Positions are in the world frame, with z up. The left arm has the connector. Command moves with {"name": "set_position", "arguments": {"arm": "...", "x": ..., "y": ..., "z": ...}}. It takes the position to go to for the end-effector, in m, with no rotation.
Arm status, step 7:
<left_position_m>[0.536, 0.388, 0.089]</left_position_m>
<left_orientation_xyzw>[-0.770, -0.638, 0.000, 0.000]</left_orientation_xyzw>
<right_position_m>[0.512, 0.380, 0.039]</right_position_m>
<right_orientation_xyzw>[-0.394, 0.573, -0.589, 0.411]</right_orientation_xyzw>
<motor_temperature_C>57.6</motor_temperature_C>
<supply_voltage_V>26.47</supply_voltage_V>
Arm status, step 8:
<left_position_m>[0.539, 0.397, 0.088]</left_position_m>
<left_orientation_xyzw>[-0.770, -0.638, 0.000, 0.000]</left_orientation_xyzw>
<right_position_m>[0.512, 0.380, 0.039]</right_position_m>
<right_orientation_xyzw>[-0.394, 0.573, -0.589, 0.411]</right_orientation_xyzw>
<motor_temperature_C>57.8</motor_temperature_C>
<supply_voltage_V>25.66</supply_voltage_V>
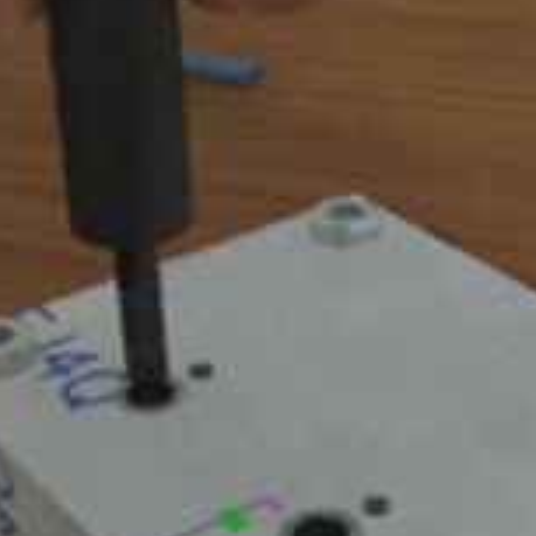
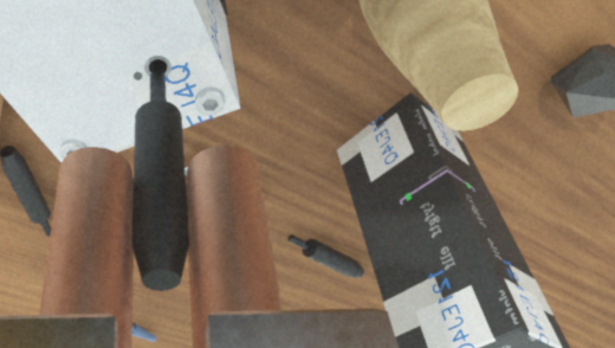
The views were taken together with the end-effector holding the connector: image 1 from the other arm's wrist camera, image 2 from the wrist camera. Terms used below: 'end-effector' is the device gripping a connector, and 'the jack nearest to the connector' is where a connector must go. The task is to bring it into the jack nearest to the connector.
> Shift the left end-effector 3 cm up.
{"name": "set_position", "arguments": {"arm": "left", "x": 0.539, "y": 0.397, "z": 0.118}}
